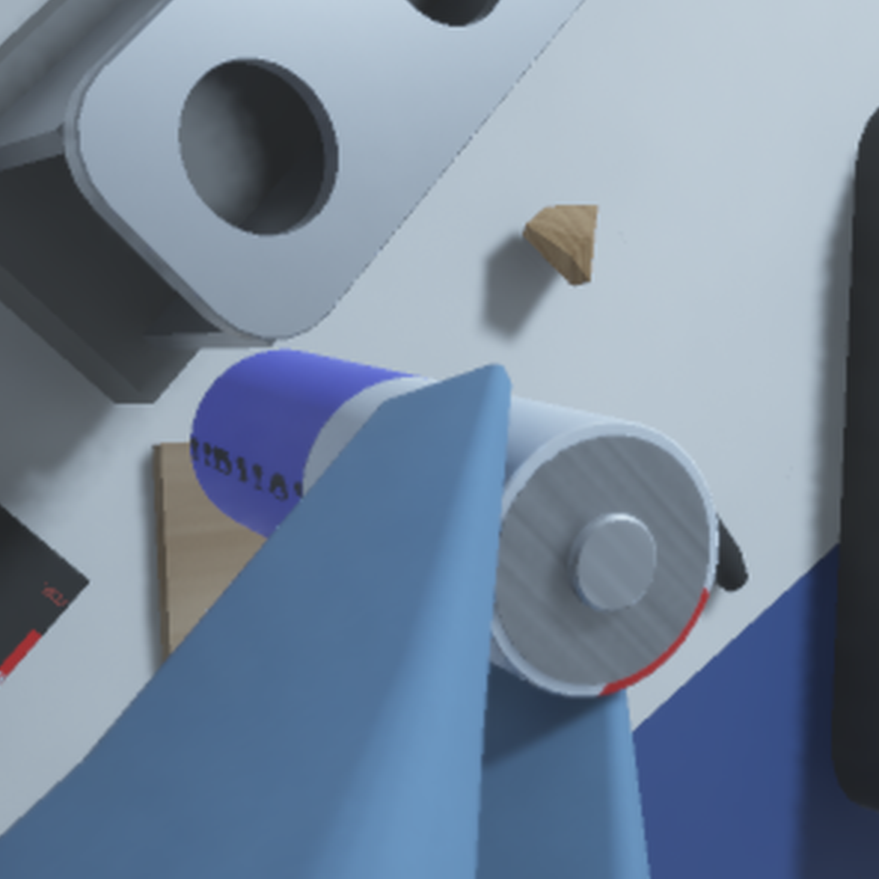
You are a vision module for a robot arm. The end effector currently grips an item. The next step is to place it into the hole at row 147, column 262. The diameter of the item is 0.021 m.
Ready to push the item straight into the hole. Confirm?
No. Swing the item's back end 4° toward the top of the picture and 11° to the far side, pivoting on its leading end. Move the item 34.6 mm toward the top of the picture and 10.9 mm to the far side. Then push it straight in.
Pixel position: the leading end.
x=282, y=440
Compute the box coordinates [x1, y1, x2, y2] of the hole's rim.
[178, 57, 338, 235]
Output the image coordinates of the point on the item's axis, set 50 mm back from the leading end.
x=483, y=515
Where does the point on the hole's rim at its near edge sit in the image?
x=179, y=148
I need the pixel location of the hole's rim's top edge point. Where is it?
x=251, y=57
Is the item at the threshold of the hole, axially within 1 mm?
No
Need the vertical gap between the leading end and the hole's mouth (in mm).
15.4 mm
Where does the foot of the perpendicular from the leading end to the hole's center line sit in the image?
x=328, y=132
